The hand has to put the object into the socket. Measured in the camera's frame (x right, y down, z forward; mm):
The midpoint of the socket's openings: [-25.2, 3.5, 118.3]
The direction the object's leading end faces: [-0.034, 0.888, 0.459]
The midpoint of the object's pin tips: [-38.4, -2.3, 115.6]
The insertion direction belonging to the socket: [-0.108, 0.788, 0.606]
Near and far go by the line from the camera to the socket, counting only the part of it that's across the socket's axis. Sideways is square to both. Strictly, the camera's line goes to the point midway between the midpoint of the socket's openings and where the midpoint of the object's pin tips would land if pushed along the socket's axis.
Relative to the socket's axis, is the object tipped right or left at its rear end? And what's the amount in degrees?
left, 1°
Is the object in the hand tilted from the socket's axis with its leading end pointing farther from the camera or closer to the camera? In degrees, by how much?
closer, 11°
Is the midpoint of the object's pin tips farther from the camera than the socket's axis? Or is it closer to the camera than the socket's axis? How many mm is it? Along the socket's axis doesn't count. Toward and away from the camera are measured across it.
farther, 5 mm
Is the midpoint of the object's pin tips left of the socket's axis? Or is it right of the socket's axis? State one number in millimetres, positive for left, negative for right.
+13
